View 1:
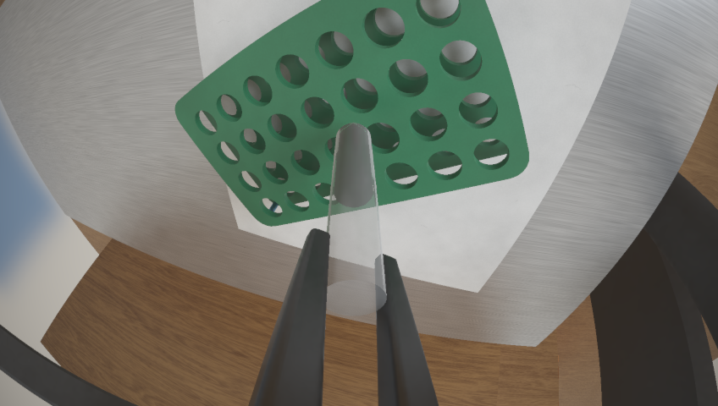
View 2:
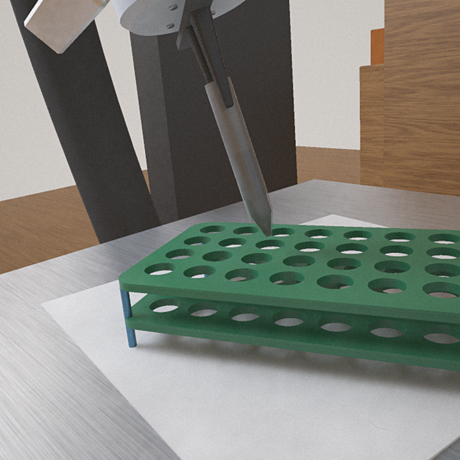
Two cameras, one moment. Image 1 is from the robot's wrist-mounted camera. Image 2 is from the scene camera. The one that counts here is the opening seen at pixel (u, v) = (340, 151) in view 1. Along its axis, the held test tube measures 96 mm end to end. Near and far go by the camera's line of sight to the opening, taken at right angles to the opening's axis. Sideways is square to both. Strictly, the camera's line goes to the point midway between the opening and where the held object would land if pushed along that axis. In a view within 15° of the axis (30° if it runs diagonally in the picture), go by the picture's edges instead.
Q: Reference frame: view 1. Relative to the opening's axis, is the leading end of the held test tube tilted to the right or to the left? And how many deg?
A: Left, 11°
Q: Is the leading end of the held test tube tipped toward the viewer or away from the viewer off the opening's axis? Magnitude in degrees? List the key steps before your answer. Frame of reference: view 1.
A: Leading end at [353, 126]
50 mm back along its center line: [353, 186]
If it were straight, that would be at [316, 193]
The difference has a component of 19.9 px toward the viewer
At about 2.0 px/mm, that's 19.9 / 2.0 = 10.0 mm
Its back end leans asin(10.0 / 50) = 12° that way, so its leading end points away from the viewer
So: Away, 12°
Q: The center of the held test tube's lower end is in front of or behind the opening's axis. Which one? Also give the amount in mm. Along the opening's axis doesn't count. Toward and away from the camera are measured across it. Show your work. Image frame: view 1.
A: View 1: leading end at [353, 126], opening at [340, 151]
View 2: leading end at [268, 235], opening at [309, 246]
Let g be the gap along the axis, d the offset away from view 1's camera, and s the offset to the right in view 1
s ≈ -0.5 mm
In view 1 it looks -13.8 mm out along the axis: 0.62 g + 0.78 d = -13.8
In view 2 it looks 7.1 mm out along the axis: 0.94 g + 0.13 d + 0.31 s = 7.1
Solving: g = 11.4 mm, d = -26.8 mm
So: In front, 26.8 mm
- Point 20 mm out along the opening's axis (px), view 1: [329, 172]
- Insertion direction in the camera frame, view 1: [0.26, -0.65, 0.71]
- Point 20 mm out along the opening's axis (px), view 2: [308, 215]
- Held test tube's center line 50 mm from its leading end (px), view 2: [242, 157]
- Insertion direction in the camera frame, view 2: [0.08, 0.95, 0.29]
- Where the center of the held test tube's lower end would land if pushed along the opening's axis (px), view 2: [269, 253]
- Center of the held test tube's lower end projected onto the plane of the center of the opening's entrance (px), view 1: [359, 115]
